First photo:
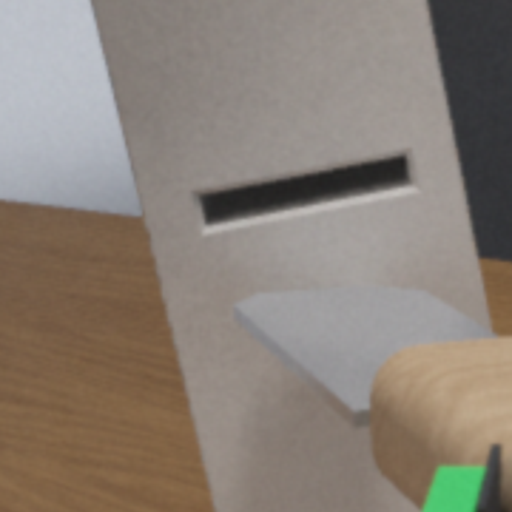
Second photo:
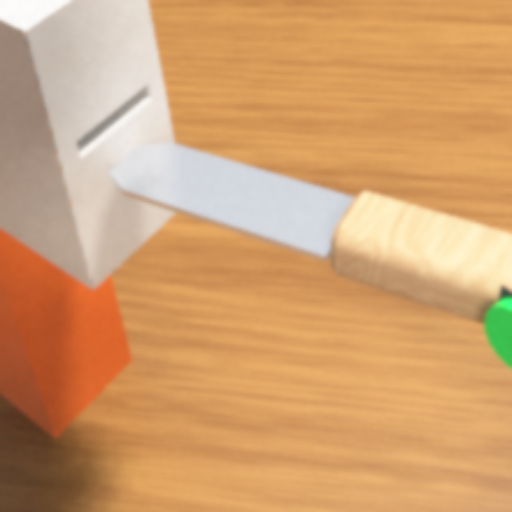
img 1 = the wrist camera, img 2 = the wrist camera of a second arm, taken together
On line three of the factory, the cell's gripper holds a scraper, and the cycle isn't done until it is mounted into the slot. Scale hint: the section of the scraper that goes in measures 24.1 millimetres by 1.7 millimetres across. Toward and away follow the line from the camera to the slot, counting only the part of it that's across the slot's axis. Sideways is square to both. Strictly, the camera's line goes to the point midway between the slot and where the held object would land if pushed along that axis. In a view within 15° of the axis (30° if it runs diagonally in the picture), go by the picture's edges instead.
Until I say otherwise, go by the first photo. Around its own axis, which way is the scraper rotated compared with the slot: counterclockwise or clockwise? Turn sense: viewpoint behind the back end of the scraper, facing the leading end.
clockwise
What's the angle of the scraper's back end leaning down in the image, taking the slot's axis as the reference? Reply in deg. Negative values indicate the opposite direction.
-1
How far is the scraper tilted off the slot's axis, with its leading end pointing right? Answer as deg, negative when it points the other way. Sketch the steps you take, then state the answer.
Leading end at [314, 292]
50 mm back along its center line: [428, 377]
If it were straight, that would be at [327, 390]
The difference has a component of 102.1 px right
At about 9.51 px/mm, that's 102.1 / 9.51 = 10.7 mm
Its back end leans asin(10.7 / 50) = 12° that way, so its leading end points left
Final answer: -12
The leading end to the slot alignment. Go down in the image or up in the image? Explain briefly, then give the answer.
Leading end at [314, 292], slot at [306, 191]
Gap along the axis ≈ 1.6 mm
Pushed straight in, it lands at [314, 289]
Its miss has a component of 98.8 px down in the image
Scale that way ≈ 7.8 px/mm
Offset = 98.8 / 7.8 = 12.7 mm
Final answer: up
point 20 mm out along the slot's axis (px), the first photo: [310, 219]
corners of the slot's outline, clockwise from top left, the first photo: [198, 196], [406, 154], [413, 186], [205, 227]
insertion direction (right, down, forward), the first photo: [-0.18, -0.27, 0.95]
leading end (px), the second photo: [123, 160]
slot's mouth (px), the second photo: [115, 119]
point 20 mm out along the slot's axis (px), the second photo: [169, 147]
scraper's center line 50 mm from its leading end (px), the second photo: [290, 212]
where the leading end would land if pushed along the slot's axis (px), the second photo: [118, 157]
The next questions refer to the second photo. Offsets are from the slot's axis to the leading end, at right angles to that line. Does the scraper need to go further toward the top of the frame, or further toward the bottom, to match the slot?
Further toward the top
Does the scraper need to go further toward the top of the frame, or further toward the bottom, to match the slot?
Further toward the top
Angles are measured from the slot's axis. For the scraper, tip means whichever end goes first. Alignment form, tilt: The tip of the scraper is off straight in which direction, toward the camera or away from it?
The tip is off straight by 8° toward the camera.
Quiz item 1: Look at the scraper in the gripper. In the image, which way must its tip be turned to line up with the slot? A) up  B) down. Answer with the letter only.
A
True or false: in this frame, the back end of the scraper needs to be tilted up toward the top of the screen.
False
